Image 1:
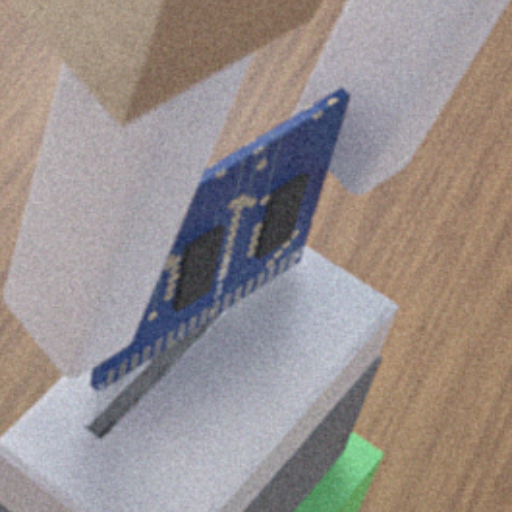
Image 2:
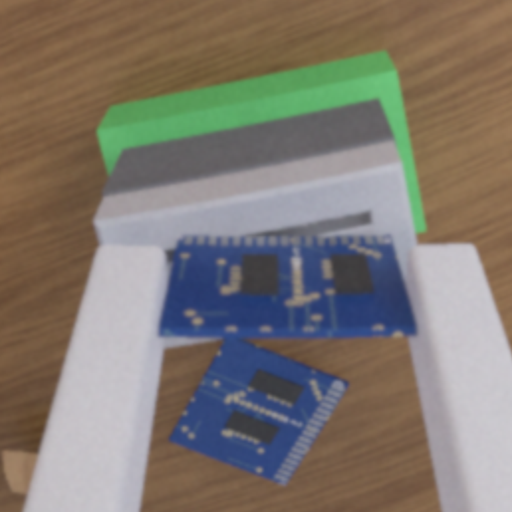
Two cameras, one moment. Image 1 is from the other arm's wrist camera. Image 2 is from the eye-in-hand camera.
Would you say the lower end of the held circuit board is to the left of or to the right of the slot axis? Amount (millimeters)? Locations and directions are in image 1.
right, 1.6 mm
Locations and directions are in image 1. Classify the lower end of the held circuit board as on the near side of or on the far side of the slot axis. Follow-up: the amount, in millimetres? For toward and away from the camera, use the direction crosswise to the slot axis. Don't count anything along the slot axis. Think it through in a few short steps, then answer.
Image 1: leading end at [198, 322], slot at [180, 342]
Image 2: leading end at [284, 239], slot at [265, 239]
Let g be the gap along the axis, d the offset away from image 1's camera, and s the offset to the right in image 1
s ≈ 1.6 mm
In image 1 it looks 3.2 mm out along the axis: 0.57 g + 0.82 d - 0.01 s = 3.2
In image 2 it looks 0.0 mm out along the axis: 0.4 g - 0.58 d + 0.71 s = 0.0
Solving: g = 1.4 mm, d = 2.9 mm
Answer: far side, 2.9 mm
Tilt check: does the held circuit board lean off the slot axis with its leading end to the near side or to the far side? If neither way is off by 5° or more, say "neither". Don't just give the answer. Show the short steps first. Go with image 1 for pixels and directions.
If it were straight, the held circuit board would be seen about 36° from end-on
It's seen about 36° from end-on
Its tail end leans 36 - 36 = 0°
Answer: neither
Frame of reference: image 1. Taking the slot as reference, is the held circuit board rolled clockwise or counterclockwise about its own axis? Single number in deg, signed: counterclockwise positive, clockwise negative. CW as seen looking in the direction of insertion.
-12
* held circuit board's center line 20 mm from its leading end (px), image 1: [219, 228]
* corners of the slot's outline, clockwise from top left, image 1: [253, 254], [268, 264], [101, 438], [85, 426]
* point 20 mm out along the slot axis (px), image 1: [200, 250]
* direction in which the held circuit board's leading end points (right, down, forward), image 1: [-0.02, 0.60, 0.80]
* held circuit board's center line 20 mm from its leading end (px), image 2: [286, 291]
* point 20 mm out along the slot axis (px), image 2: [264, 291]
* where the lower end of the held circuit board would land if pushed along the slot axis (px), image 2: [284, 236]
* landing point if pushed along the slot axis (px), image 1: [196, 327]
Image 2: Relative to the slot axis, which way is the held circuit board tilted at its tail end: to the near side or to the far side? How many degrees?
0°
